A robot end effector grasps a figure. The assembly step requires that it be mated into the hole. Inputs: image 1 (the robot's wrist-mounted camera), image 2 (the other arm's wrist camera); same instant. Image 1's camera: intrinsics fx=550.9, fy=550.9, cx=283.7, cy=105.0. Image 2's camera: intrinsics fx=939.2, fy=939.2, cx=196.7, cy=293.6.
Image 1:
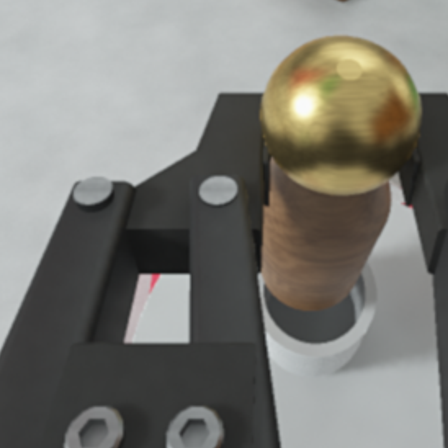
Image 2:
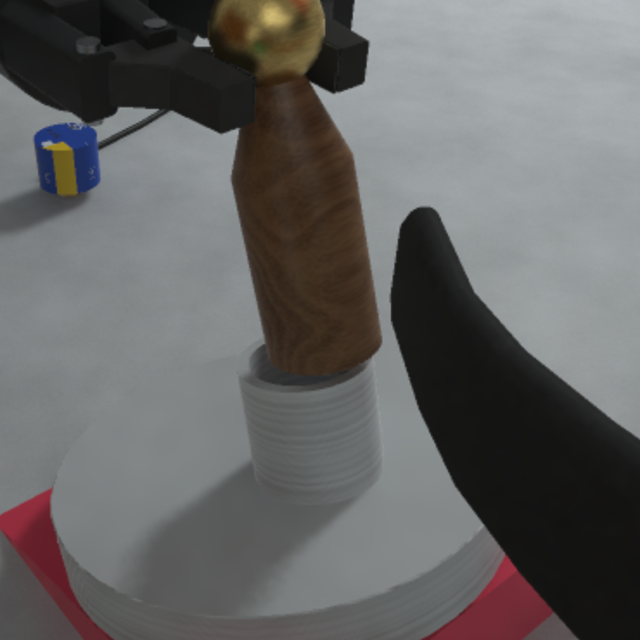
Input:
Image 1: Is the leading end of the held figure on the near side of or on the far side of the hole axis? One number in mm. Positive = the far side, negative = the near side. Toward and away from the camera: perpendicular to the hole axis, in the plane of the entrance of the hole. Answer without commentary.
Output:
6.2
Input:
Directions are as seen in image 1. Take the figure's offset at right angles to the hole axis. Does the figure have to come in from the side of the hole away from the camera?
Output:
Yes
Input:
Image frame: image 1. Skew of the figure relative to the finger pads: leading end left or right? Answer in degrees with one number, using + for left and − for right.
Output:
1
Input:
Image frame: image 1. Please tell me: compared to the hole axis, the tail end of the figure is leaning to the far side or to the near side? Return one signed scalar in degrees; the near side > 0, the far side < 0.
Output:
2
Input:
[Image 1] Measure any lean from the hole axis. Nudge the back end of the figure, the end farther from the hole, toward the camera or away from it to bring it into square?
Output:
Away from it
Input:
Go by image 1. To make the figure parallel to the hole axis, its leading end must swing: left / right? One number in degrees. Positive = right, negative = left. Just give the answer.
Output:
2
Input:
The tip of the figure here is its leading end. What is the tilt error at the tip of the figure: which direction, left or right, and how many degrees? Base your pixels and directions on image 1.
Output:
Left, 2°
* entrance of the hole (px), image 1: x=314, y=289
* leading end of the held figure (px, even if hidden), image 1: x=309, y=258
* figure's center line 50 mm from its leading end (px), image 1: x=327, y=171
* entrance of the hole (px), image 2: x=303, y=357
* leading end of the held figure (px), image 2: x=324, y=348
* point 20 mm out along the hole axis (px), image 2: x=292, y=275
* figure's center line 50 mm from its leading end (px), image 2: x=283, y=124
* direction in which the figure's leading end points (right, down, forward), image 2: [0.21, 0.90, 0.38]
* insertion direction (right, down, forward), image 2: [0.17, 0.90, 0.40]
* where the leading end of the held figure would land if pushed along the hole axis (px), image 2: x=326, y=363
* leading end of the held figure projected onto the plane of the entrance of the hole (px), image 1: x=308, y=263
